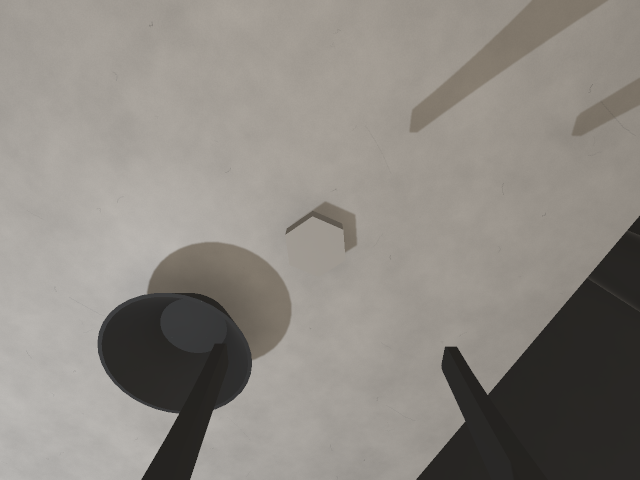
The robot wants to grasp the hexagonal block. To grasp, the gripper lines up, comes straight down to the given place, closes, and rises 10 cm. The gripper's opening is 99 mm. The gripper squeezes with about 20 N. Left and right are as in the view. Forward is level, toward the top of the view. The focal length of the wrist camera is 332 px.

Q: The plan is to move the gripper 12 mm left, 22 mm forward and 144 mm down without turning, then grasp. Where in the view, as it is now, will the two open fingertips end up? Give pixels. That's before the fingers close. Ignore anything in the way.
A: (254, 212) and (372, 215)

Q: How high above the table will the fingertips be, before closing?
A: 8 mm

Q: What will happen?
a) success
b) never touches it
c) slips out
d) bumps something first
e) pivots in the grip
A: c
